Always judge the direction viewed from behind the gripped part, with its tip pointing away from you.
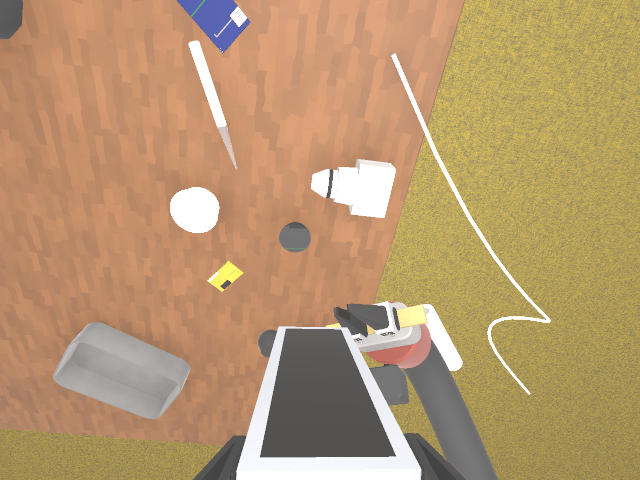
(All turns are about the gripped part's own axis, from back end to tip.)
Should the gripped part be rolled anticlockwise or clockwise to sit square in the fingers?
Anticlockwise
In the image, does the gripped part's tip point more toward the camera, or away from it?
Away
